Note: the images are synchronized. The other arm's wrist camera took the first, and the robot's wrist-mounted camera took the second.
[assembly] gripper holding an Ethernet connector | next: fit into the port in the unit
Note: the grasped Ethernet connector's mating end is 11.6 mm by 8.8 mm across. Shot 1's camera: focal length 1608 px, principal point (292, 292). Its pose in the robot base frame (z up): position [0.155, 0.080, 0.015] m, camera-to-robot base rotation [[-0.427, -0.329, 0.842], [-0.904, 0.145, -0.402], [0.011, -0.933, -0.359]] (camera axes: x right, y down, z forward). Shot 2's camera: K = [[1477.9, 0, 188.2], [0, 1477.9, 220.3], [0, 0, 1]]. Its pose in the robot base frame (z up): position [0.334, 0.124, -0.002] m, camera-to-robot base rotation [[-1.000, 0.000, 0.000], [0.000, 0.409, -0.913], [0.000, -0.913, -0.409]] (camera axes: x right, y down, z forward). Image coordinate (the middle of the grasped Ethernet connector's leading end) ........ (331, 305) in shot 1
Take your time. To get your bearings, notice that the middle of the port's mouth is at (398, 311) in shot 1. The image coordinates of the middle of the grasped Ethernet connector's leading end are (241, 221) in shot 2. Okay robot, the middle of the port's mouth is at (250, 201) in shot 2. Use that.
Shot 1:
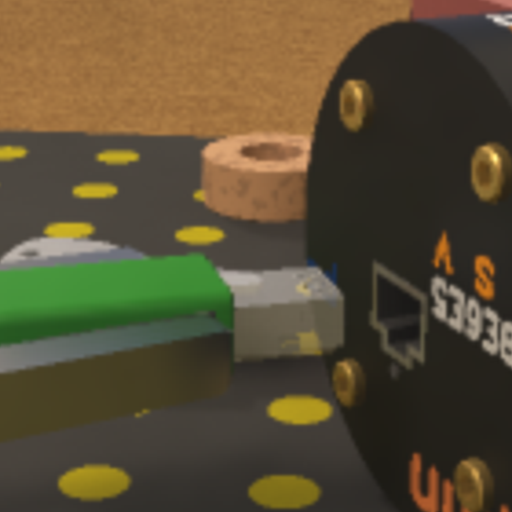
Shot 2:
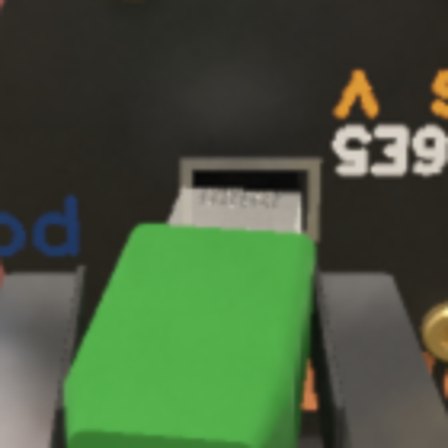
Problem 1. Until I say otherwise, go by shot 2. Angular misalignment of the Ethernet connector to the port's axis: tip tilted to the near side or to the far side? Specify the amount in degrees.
Far side, 1 degree

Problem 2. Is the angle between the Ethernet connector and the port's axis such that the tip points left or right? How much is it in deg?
Right, 8 degrees

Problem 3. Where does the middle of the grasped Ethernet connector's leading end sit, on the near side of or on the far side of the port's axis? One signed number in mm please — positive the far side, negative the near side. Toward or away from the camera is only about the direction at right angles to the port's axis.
-2
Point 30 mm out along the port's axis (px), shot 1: (187, 347)
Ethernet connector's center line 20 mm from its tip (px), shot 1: (181, 319)
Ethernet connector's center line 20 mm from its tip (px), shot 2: (215, 313)
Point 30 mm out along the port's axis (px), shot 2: (263, 339)
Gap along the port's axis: 9 mm
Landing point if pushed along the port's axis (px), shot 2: (238, 184)
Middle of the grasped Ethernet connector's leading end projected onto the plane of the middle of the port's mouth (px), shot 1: (394, 294)
